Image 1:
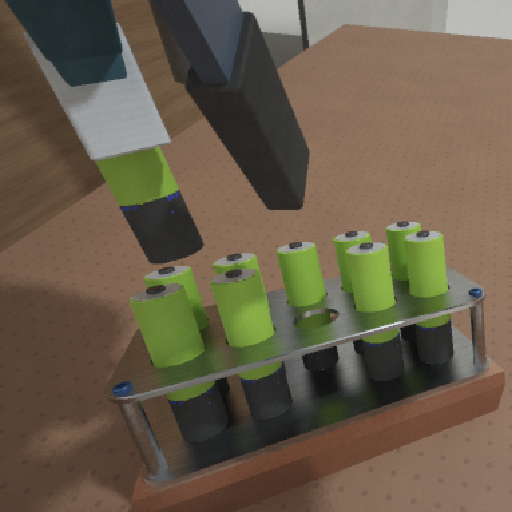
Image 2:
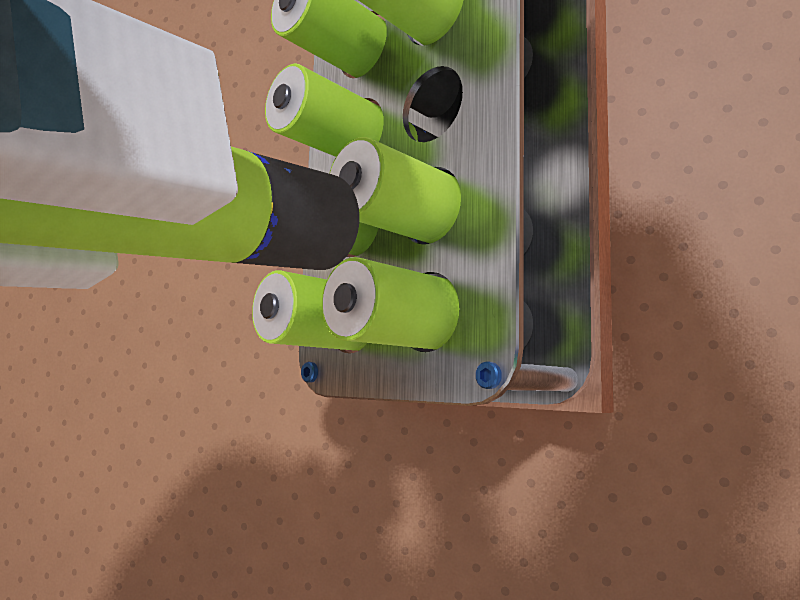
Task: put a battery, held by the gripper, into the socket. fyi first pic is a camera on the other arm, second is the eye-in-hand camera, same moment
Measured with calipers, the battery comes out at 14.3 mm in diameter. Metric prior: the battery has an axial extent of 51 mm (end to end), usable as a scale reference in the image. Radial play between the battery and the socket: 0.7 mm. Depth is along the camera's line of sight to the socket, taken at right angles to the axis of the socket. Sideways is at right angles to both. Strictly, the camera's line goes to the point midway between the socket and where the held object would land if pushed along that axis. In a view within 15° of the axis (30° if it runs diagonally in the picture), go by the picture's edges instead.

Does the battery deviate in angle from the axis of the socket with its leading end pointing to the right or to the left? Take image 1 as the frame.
Right

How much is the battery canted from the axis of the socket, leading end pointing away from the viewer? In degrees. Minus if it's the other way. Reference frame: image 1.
4.9

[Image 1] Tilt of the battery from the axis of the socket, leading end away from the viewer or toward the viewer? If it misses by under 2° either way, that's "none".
Away

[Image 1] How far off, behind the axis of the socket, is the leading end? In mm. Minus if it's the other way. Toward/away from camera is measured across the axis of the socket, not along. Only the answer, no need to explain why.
-5.1

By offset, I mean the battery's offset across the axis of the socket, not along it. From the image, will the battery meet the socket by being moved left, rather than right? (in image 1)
No

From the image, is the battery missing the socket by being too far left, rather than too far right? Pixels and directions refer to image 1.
Yes
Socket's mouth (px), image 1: (316, 318)
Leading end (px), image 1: (177, 253)
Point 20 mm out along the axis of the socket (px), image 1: (304, 263)
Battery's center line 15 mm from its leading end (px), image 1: (152, 201)
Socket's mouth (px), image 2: (431, 104)
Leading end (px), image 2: (325, 222)
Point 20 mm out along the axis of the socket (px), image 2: (361, 63)
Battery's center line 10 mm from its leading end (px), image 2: (273, 213)
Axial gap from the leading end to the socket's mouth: 32.3 mm
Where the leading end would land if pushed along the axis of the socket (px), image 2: (454, 259)
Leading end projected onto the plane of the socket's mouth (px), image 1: (211, 353)

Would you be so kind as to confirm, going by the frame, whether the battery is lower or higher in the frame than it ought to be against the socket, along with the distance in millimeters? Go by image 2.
Lower, 25.5 mm

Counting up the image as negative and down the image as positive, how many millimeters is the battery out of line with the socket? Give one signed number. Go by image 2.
+25.5 mm

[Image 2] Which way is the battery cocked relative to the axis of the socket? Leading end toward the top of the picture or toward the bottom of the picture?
Up

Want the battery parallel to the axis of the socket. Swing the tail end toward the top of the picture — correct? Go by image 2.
Yes
